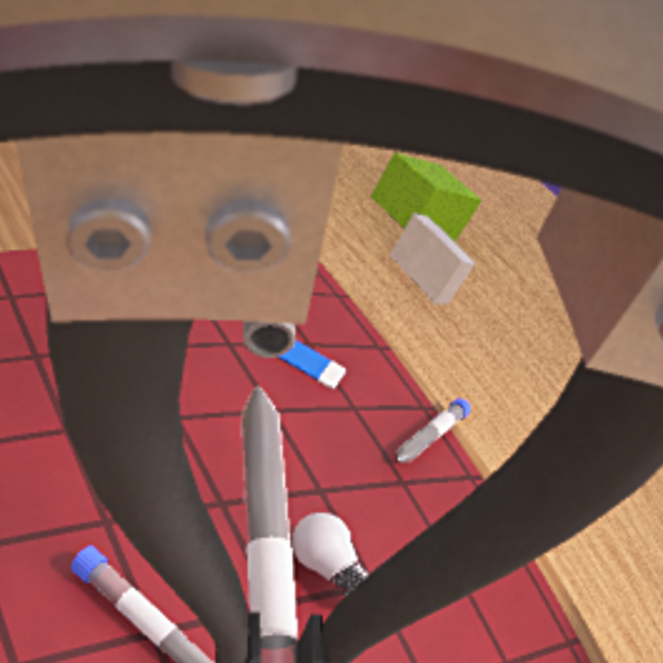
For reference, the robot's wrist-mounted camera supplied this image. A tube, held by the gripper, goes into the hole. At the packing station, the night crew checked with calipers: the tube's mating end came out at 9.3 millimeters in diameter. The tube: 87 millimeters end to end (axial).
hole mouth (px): x=269, y=340
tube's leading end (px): x=257, y=389
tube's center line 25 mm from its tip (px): x=263, y=475
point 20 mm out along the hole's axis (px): x=274, y=395
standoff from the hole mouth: 14.6 mm
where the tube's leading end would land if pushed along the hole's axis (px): x=254, y=350
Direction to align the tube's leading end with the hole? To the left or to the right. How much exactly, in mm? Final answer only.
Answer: 3.9 mm right
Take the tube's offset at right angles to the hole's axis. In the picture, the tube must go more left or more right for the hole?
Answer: More right
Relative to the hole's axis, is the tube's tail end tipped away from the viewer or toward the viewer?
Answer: away
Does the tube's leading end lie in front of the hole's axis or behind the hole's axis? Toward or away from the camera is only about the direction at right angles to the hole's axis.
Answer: behind
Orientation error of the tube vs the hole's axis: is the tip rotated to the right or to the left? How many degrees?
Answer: 1° left
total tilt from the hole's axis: 6°
